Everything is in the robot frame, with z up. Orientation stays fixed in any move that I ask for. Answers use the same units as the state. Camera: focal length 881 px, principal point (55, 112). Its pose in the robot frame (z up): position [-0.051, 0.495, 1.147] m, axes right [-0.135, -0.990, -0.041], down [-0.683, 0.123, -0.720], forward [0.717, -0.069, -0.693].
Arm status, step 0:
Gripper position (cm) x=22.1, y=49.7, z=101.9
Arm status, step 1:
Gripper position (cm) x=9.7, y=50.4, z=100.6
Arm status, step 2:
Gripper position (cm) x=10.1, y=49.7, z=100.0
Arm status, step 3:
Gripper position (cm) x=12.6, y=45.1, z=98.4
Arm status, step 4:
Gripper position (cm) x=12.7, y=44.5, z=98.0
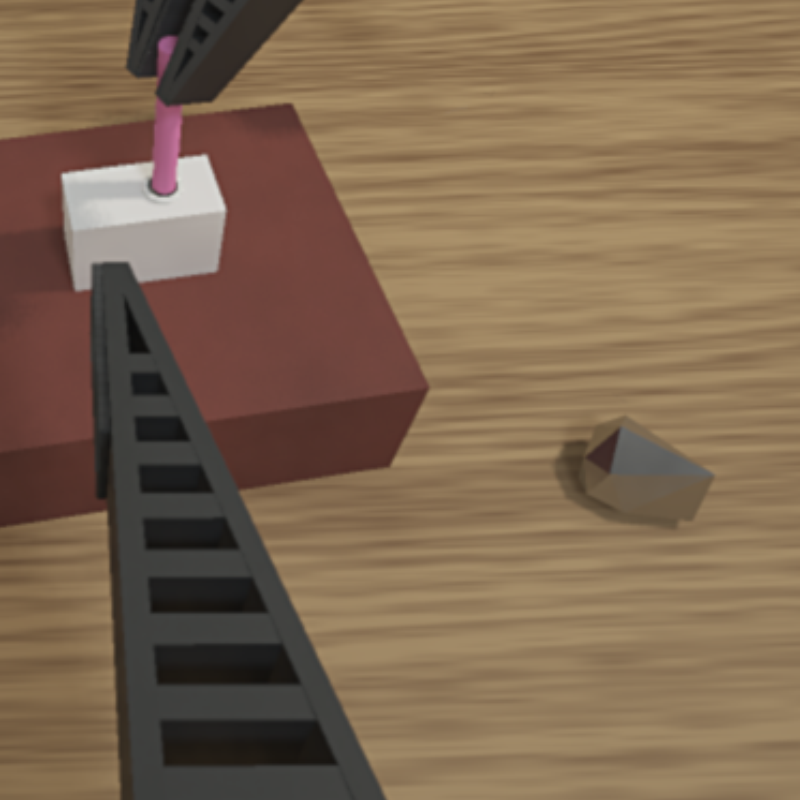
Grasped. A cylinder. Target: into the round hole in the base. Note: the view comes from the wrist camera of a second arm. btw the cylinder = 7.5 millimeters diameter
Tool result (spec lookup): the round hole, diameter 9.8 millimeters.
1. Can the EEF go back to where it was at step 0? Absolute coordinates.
x=22.1, y=49.7, z=101.9
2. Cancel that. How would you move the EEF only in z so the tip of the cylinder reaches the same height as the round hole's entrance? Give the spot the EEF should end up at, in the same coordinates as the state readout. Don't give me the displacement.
x=12.7, y=44.5, z=98.0
